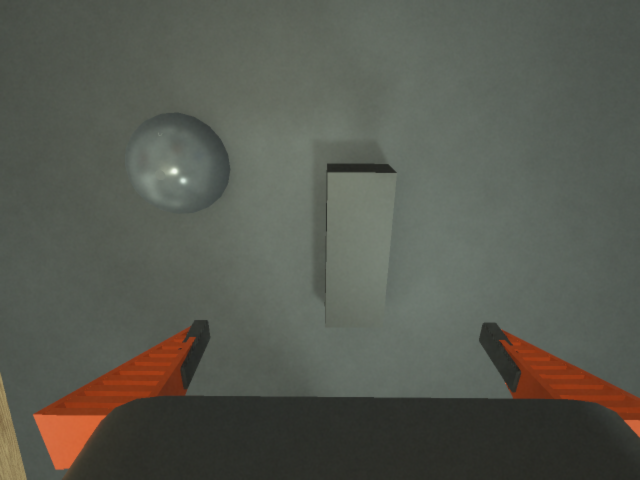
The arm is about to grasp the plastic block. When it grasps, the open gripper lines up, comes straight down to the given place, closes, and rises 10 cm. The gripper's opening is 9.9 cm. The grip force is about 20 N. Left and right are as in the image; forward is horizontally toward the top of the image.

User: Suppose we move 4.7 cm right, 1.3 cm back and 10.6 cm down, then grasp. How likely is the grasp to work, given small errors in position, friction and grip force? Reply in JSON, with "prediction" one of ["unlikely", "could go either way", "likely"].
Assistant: {"prediction": "unlikely"}
